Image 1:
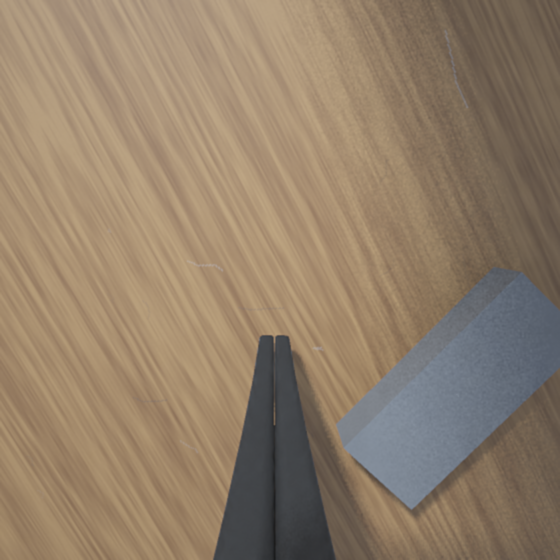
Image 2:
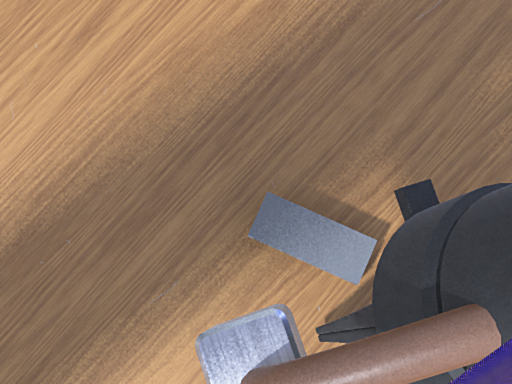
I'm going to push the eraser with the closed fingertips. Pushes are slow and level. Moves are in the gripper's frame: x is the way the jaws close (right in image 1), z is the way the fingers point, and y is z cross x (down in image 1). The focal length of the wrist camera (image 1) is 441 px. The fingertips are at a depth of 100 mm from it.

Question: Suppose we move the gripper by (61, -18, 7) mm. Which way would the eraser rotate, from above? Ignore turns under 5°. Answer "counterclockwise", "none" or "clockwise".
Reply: clockwise

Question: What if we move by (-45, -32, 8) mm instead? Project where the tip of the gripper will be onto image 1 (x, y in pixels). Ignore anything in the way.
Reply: (57, 197)
